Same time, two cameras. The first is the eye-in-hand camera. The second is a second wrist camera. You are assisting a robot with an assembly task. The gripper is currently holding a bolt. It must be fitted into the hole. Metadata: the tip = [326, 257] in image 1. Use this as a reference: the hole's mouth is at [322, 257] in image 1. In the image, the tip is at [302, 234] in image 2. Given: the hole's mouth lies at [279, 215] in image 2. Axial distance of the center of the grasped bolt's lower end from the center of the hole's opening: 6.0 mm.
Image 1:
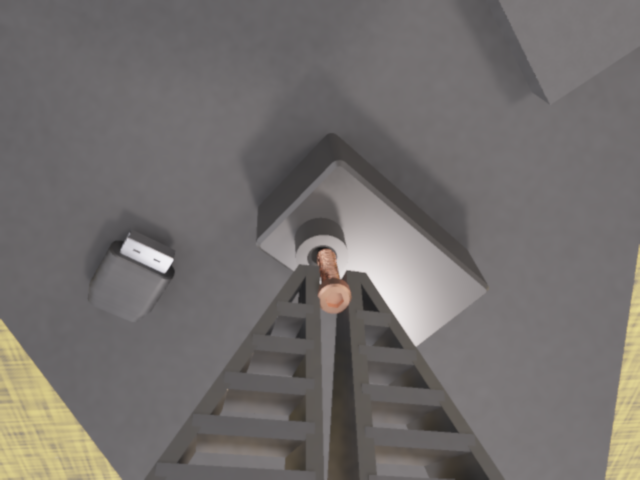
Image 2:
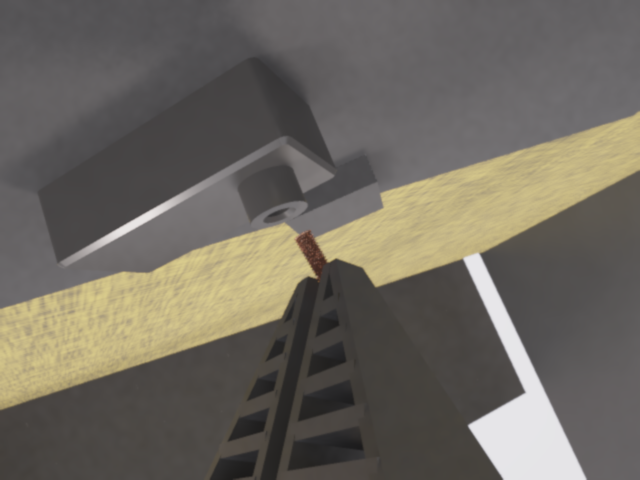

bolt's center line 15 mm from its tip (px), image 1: [331, 283]
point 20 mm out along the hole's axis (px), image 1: [328, 302]
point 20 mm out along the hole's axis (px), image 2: [308, 290]
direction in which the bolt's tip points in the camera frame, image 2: [-0.49, -0.86, 0.14]
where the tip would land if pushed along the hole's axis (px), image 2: [293, 213]
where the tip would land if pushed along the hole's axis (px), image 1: [324, 245]
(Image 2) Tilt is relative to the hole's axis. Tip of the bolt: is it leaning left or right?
Left.
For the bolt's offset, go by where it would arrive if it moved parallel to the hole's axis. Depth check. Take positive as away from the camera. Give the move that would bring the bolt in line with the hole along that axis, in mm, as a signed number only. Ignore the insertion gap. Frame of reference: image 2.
-3
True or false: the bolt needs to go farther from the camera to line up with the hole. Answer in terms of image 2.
False
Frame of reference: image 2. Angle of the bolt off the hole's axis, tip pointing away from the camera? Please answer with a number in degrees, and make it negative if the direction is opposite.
-4
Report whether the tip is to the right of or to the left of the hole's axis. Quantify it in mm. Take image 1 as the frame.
right, 1 mm
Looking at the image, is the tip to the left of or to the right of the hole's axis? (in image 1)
right
